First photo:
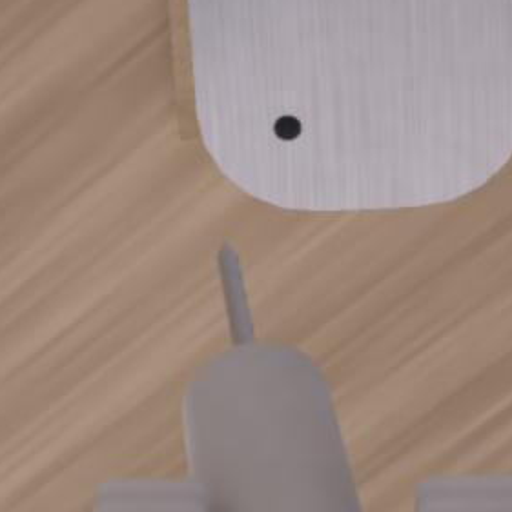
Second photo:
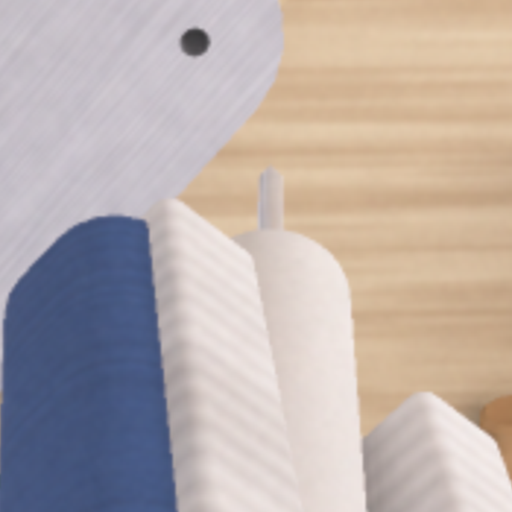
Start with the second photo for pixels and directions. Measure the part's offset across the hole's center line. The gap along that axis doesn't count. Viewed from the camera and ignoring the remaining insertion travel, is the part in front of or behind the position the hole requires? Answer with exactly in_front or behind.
behind
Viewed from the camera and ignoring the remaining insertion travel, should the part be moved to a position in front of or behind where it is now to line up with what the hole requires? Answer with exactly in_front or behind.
in_front
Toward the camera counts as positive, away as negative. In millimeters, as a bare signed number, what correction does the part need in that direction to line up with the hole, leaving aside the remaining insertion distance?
3
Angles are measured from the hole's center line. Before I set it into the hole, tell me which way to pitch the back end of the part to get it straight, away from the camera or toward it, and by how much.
Away from the camera by 6.2°
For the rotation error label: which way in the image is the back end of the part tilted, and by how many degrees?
Left, 4.8°
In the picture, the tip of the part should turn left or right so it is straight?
left
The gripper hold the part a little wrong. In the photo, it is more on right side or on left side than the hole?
Right side
